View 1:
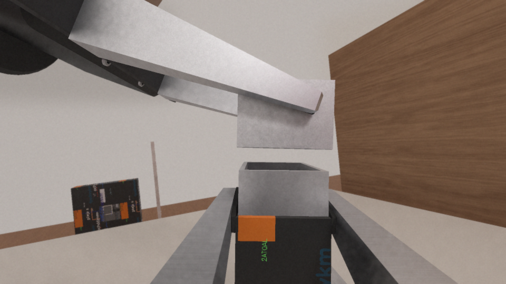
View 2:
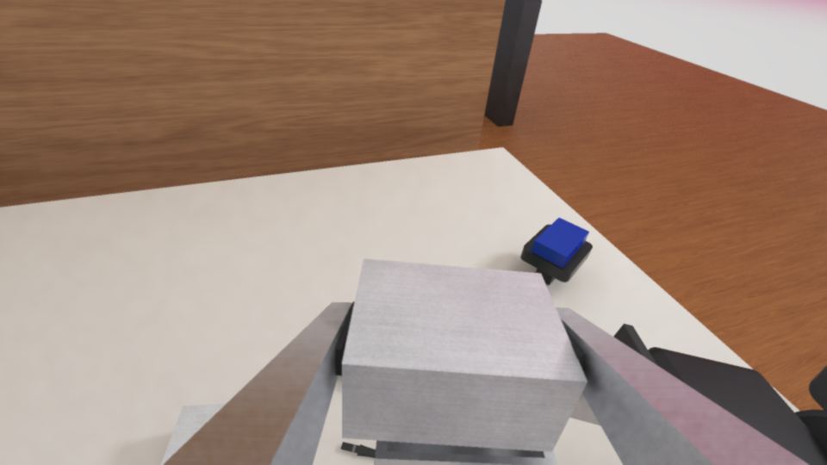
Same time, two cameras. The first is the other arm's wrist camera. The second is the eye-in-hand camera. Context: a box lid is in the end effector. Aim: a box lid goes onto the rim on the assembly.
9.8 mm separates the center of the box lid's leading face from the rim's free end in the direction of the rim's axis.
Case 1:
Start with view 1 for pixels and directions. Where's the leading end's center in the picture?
(278, 145)
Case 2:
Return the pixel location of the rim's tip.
(277, 165)
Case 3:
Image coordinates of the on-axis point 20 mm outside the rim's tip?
(277, 125)
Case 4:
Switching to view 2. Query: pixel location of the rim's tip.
(461, 404)
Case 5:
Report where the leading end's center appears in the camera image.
(443, 381)
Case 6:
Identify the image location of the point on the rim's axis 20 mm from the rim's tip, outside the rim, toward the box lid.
(469, 361)
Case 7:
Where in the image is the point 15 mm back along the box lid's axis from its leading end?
(451, 346)
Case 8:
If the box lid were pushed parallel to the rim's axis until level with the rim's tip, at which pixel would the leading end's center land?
(440, 401)
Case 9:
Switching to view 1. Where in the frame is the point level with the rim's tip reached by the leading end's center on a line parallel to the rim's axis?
(277, 164)
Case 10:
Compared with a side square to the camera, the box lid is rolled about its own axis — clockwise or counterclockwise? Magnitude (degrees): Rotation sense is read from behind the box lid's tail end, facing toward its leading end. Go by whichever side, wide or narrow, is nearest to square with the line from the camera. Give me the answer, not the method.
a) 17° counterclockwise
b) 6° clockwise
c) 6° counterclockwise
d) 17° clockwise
c
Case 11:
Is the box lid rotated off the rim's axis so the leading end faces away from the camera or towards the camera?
away
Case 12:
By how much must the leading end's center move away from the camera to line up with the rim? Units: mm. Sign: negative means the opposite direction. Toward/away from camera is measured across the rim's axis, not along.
-6.3
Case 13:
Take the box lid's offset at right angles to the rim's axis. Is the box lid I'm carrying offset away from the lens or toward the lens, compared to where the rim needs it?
It's offset away from the lens.
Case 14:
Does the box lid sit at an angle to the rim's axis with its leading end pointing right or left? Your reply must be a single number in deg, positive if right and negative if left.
-1
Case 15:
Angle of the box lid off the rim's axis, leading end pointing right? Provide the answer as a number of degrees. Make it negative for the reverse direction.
-1
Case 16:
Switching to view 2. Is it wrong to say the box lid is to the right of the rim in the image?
Yes
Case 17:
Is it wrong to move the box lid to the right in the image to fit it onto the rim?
No
